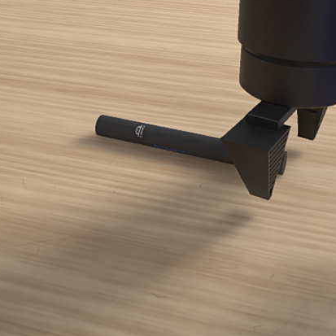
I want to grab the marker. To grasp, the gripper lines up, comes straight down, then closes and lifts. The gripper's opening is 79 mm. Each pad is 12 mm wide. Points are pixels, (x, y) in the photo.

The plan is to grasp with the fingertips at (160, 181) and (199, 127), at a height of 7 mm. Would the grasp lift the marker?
Yes.
